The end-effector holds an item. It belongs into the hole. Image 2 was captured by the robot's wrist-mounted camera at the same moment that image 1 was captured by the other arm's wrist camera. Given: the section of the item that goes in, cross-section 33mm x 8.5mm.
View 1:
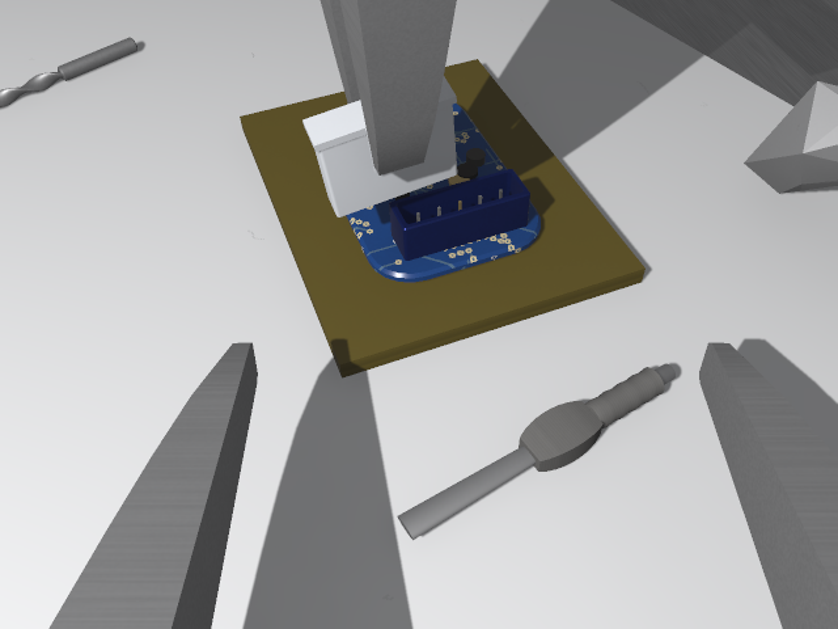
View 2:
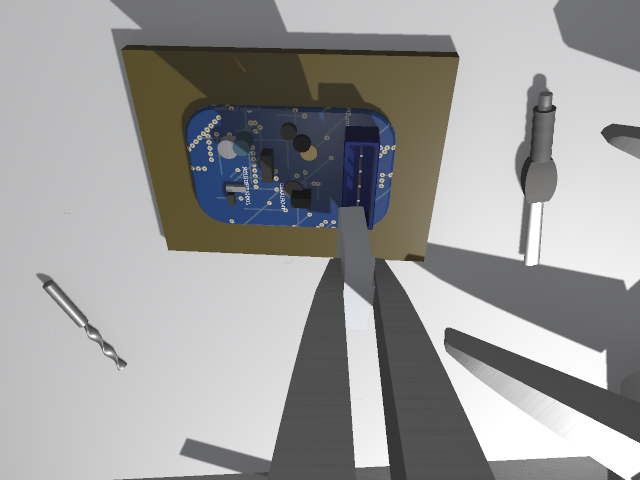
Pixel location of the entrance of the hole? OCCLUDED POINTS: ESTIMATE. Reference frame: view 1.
(460,197)

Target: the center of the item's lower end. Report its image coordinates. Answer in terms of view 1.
(392,185)

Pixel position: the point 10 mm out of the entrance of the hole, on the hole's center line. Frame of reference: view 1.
(460,167)

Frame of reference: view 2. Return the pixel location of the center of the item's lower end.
(348,240)

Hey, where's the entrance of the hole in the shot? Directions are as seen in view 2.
(359,188)

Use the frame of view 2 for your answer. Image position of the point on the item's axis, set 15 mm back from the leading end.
(353,271)

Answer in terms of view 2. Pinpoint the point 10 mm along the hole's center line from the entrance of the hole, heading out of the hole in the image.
(359,204)

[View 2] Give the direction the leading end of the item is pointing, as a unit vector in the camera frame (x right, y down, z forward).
[-0.05, -0.70, 0.71]

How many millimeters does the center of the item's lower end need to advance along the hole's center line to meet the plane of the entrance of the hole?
7.7 mm

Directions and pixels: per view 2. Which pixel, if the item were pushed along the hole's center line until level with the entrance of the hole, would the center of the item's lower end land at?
(349,228)

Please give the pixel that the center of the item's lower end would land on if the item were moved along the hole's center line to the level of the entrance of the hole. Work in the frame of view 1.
(394,208)

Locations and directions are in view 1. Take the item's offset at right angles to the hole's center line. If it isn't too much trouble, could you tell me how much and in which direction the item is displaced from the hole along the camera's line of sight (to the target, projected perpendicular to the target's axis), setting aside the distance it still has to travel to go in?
3.4 mm toward the camera

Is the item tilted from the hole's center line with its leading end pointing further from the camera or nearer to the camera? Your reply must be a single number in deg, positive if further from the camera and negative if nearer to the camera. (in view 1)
+9

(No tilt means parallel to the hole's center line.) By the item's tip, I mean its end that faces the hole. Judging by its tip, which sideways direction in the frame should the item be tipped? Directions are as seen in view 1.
Left

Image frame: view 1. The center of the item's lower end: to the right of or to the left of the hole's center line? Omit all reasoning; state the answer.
left

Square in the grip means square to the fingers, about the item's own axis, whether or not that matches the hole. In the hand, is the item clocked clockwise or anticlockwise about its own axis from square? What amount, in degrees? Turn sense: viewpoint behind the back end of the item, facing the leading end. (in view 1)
0 degrees

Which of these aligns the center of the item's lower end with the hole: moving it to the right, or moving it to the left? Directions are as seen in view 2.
right

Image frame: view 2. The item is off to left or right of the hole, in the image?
Left

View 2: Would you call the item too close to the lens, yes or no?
No

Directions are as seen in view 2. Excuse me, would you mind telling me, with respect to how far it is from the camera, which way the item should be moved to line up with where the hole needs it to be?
Nearer the camera
